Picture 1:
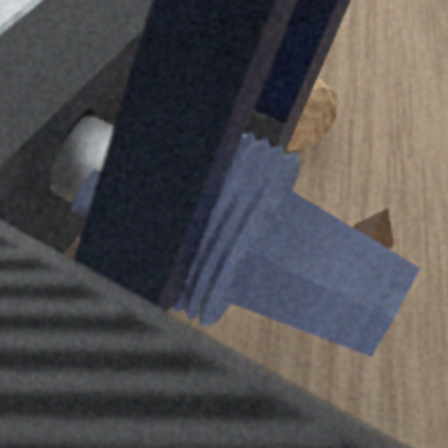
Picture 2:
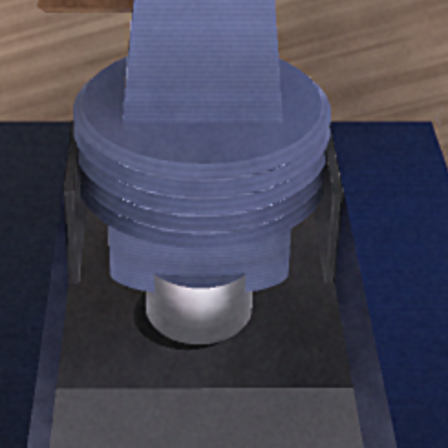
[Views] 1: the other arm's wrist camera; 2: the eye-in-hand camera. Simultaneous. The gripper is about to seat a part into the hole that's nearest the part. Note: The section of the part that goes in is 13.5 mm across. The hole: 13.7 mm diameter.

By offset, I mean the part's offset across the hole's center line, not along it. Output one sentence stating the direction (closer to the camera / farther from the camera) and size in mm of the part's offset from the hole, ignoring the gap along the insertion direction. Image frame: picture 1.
The part is 1.0 mm closer to the camera.
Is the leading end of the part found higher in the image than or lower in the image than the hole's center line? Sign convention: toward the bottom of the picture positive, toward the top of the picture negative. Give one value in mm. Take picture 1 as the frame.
1.1
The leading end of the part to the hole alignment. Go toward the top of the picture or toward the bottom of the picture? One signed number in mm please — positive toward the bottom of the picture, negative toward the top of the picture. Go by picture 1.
-1.1
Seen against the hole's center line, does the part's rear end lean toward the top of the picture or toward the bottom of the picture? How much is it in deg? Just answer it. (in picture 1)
0.8 degrees down
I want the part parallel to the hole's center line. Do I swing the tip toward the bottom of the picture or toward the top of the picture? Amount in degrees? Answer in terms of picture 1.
0.8 degrees down
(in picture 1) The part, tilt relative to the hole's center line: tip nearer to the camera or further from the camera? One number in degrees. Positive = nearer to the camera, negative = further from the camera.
0.2
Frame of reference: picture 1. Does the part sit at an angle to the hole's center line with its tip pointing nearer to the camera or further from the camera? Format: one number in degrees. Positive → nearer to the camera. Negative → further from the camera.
0.2
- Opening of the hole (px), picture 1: [73, 147]
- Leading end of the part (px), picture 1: [70, 153]
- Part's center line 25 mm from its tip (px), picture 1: [217, 225]
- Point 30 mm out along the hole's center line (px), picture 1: [253, 230]
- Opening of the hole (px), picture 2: [186, 313]
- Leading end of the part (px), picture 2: [198, 310]
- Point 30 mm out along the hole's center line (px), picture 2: [186, 112]
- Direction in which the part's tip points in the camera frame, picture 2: [0.00, 0.82, 0.57]
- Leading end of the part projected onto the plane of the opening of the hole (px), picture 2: [198, 312]
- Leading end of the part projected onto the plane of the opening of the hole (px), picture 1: [69, 152]
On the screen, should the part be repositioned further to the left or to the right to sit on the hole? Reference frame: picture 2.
It should be repositioned further to the left.
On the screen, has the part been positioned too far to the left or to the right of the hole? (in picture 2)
It has been positioned too far to the right.
